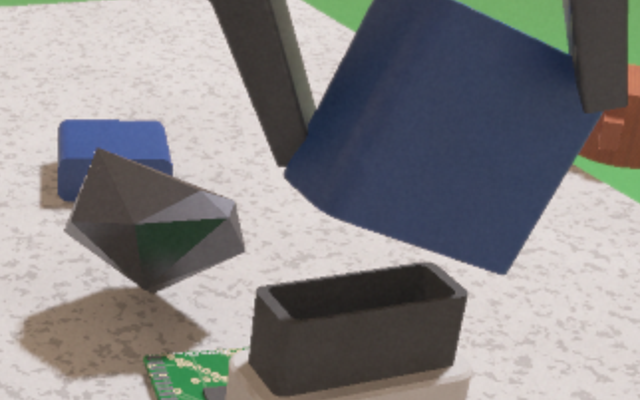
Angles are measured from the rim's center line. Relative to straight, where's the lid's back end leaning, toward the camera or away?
It's leaning away from the camera.
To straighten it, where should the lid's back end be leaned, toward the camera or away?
It should be leaned toward the camera.
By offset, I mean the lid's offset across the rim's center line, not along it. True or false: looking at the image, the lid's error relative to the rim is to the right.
True
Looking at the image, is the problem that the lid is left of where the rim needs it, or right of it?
It's right of it.
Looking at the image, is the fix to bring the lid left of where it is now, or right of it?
The fix is to bring it left.
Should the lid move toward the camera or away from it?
away
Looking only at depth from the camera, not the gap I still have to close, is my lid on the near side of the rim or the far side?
It's on the near side.
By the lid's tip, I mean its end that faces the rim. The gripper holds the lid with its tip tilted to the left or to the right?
The tip is tilted to the left.
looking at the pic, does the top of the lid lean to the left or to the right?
right
